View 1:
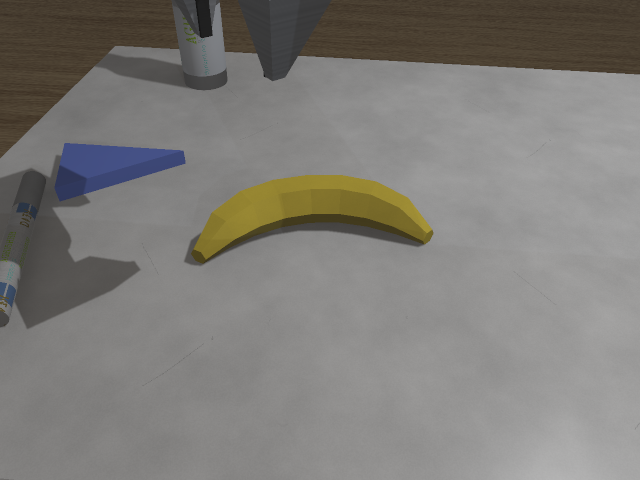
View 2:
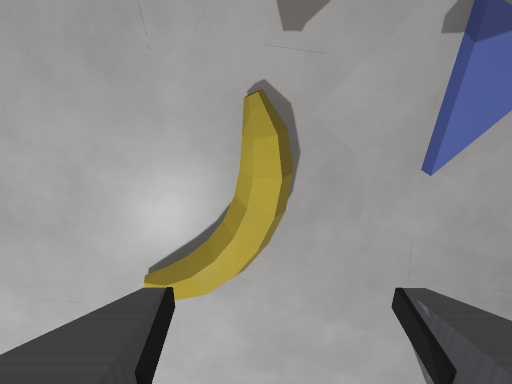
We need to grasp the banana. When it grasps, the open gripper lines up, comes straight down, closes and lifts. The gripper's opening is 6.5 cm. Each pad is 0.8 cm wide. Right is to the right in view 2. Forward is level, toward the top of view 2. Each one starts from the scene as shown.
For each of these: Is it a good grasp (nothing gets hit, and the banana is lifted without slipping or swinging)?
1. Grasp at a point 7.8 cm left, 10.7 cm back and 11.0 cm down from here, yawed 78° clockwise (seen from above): No.
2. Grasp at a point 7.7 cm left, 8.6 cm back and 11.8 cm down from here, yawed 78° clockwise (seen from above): Yes.
